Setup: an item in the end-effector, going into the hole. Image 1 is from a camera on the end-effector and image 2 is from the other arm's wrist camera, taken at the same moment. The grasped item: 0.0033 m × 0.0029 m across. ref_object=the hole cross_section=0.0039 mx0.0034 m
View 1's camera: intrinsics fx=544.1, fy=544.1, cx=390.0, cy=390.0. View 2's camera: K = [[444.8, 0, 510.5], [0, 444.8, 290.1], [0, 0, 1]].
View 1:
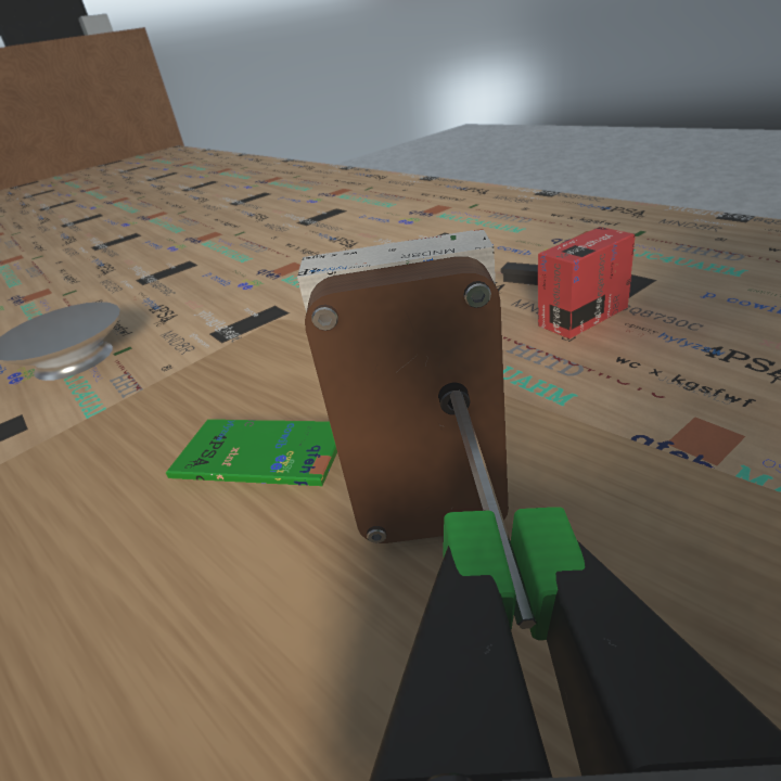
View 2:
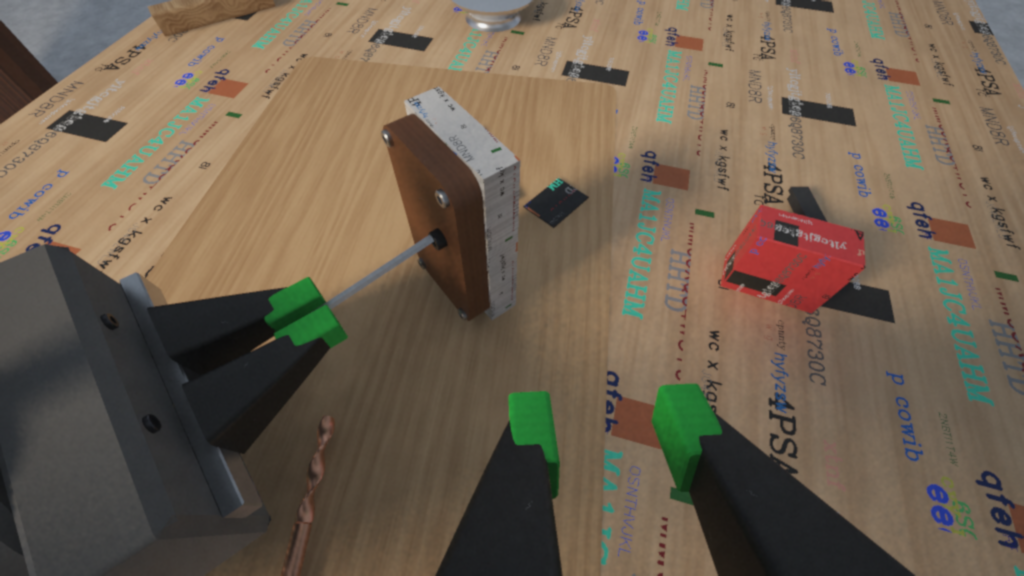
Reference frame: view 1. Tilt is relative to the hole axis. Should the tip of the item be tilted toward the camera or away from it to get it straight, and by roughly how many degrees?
Away from the camera, 4°
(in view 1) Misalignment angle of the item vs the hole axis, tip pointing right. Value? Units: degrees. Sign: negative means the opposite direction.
-2
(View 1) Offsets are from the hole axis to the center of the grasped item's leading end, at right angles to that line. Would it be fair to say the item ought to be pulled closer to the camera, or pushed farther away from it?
pushed
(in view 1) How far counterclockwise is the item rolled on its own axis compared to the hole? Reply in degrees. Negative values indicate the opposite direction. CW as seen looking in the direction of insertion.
-7
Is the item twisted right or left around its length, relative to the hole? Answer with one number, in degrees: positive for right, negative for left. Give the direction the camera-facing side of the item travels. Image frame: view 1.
7
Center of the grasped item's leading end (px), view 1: (456, 394)
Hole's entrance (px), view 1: (455, 403)
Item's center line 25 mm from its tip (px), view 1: (477, 463)
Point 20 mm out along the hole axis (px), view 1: (467, 454)
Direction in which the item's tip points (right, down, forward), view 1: [-0.09, -0.60, 0.80]
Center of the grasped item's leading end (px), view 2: (431, 237)
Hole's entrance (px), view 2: (433, 242)
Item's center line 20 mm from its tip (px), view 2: (386, 267)
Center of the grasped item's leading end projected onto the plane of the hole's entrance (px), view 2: (432, 237)
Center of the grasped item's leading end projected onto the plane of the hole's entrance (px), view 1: (455, 393)
